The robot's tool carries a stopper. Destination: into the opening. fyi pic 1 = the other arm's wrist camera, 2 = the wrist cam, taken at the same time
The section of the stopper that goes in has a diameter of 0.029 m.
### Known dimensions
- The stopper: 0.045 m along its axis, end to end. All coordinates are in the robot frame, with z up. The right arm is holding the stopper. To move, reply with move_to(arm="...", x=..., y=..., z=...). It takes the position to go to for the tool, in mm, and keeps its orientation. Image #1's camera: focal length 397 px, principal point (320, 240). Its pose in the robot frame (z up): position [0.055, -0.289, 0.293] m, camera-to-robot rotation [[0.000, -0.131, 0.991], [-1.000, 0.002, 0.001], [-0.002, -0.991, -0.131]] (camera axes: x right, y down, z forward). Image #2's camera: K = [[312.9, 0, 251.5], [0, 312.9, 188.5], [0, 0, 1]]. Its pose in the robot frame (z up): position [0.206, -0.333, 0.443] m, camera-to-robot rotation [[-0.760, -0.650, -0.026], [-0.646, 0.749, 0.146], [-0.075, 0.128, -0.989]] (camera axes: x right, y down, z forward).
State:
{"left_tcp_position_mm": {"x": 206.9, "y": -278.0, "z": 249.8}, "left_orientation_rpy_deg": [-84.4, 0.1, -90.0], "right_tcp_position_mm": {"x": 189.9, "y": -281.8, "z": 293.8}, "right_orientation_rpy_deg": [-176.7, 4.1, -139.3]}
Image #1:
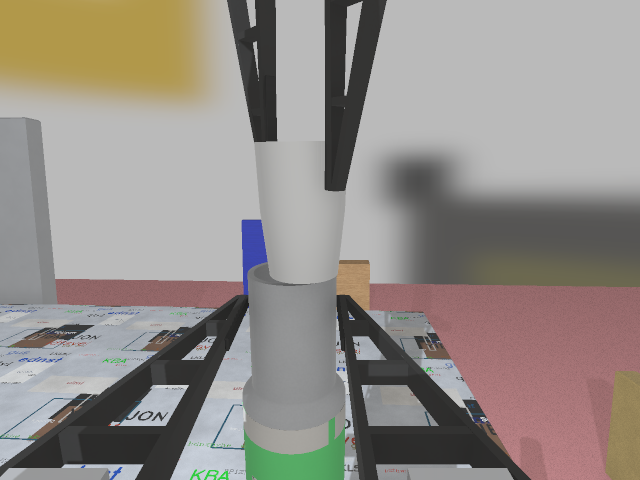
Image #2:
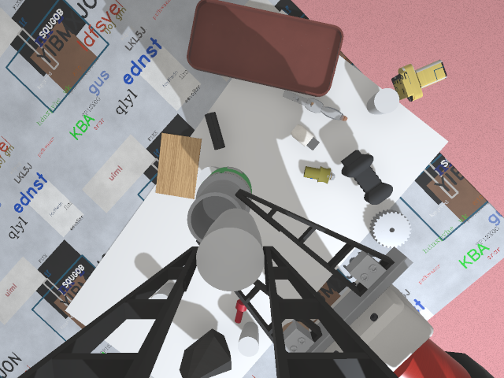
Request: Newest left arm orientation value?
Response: [-84.4, 0.1, -90.0]

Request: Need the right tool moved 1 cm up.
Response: move_to(arm="right", x=189.9, y=-281.8, z=303.8)
